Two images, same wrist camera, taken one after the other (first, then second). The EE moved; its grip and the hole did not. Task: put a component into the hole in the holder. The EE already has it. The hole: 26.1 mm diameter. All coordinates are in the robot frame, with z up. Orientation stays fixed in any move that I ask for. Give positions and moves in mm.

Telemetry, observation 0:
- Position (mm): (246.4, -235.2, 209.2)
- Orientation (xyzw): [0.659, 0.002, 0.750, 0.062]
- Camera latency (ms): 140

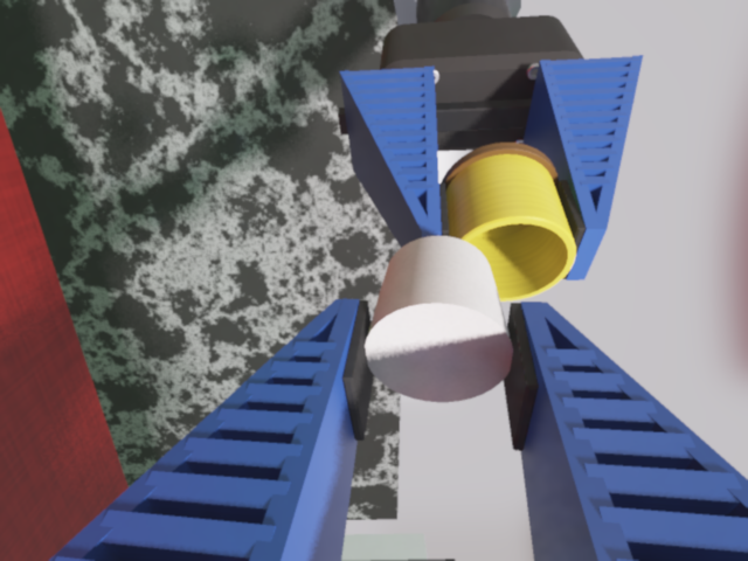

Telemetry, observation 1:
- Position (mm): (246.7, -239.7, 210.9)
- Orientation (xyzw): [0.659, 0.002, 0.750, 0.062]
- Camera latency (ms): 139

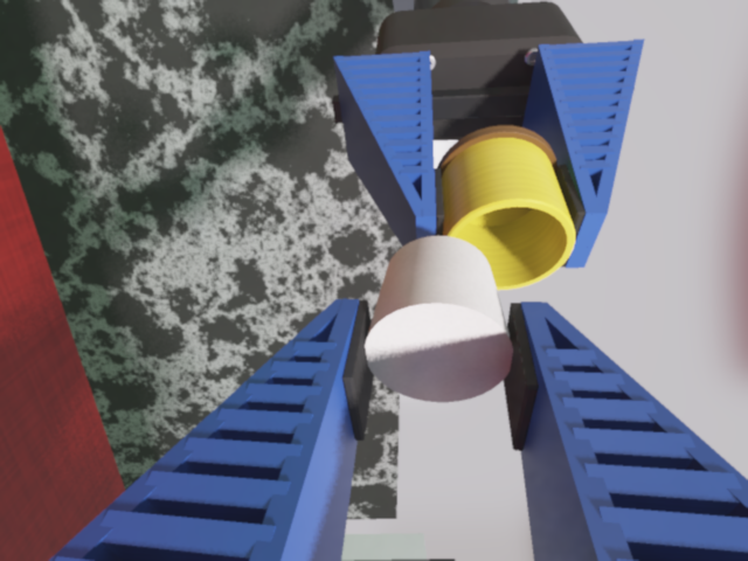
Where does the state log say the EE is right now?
(246.7, -239.7, 210.9)
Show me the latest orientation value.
[0.659, 0.002, 0.750, 0.062]
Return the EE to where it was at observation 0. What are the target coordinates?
(246.4, -235.2, 209.2)
